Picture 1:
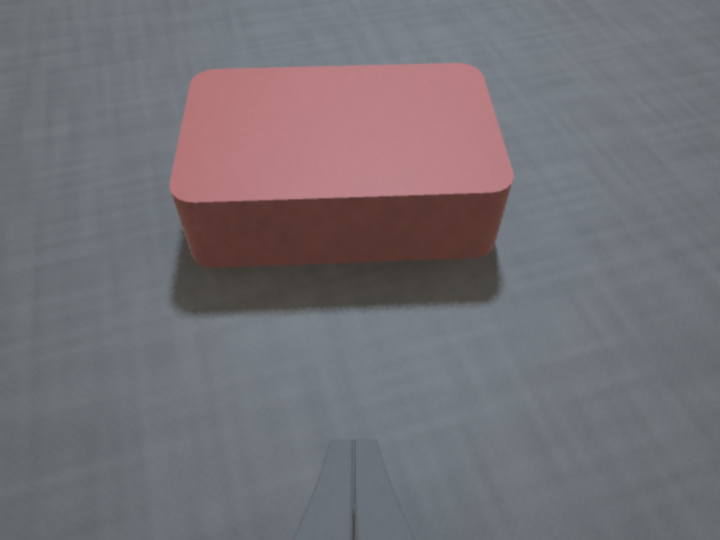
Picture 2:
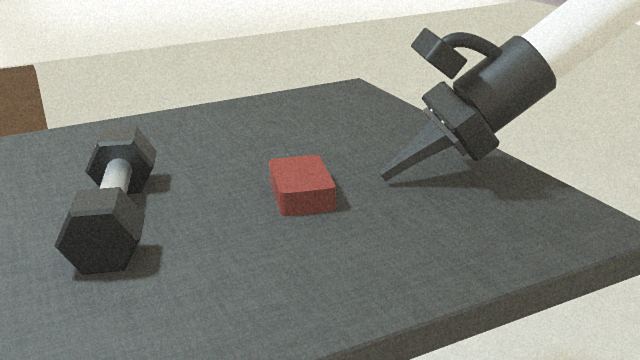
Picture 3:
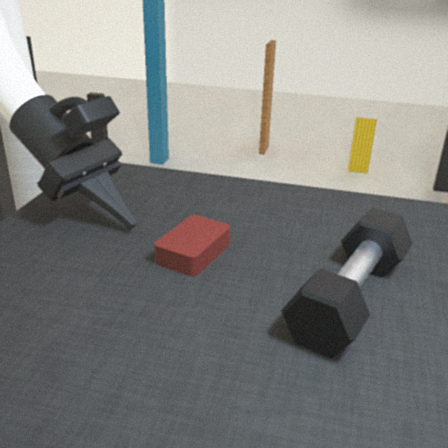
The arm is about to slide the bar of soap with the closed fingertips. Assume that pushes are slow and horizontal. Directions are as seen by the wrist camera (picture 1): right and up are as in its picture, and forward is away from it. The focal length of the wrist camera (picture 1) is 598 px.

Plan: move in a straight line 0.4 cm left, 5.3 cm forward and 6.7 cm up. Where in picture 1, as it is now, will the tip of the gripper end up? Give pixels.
[342, 158]

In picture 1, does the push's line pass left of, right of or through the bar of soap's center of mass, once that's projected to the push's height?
Through it

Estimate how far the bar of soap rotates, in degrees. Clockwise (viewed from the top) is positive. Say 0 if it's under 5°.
0

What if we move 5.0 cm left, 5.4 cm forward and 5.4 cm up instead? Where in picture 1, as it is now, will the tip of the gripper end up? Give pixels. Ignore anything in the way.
[178, 205]

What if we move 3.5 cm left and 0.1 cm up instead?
[171, 453]

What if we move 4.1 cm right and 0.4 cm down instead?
[569, 478]
